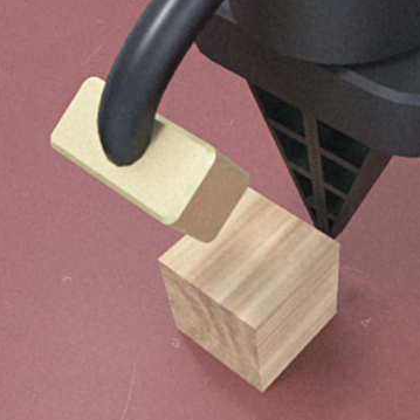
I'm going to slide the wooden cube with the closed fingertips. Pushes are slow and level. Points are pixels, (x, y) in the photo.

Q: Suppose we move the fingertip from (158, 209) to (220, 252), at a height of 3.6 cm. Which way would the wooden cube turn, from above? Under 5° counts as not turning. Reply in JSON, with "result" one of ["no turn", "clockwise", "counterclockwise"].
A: {"result": "no turn"}

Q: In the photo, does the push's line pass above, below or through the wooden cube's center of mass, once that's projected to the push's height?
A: Through it

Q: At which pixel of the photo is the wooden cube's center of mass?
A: (253, 288)
